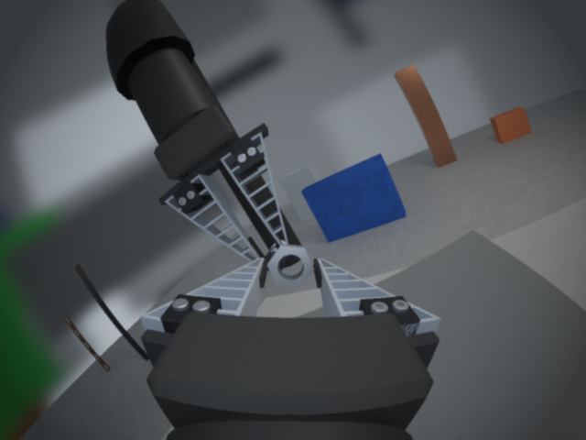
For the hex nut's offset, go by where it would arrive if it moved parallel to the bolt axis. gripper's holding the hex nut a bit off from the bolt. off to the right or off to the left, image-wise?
to the right

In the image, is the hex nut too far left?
No
